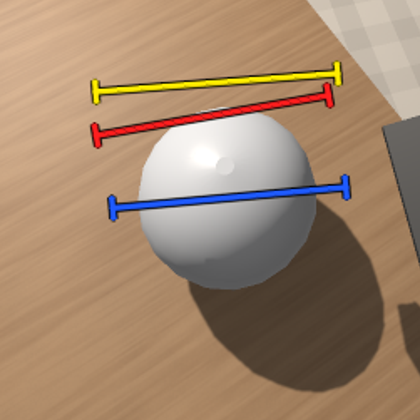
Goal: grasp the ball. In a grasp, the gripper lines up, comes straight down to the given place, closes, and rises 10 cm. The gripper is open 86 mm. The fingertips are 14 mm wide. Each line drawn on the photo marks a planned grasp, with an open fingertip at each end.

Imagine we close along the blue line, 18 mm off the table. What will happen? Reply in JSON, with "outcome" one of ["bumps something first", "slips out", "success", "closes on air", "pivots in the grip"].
{"outcome": "success"}
